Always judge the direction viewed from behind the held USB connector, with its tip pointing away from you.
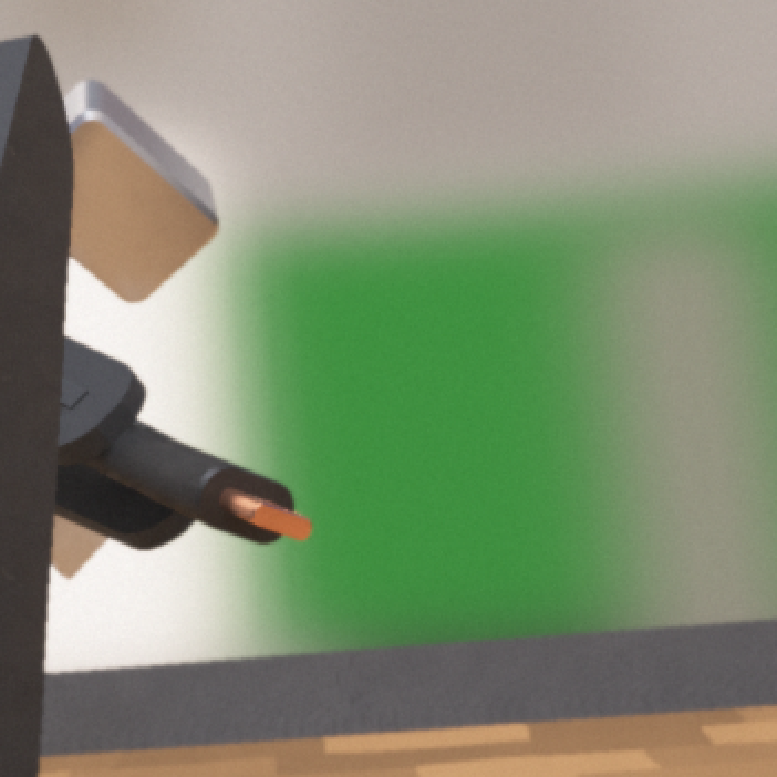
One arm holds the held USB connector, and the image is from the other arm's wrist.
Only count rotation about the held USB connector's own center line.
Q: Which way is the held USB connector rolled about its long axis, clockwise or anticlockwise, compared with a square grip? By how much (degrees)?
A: 26 degrees clockwise
